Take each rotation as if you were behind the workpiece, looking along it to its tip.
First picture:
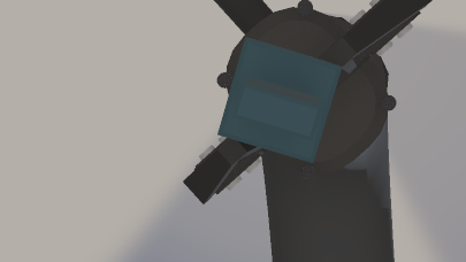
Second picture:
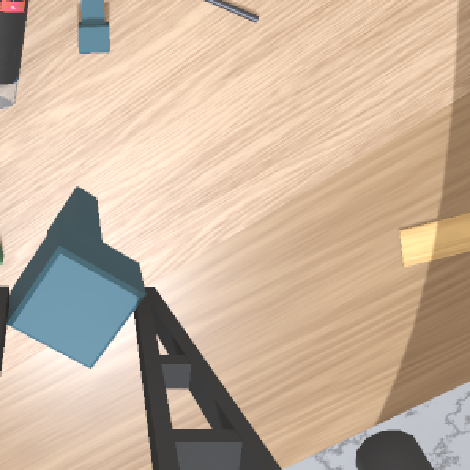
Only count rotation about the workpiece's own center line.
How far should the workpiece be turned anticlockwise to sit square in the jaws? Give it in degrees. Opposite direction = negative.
+32
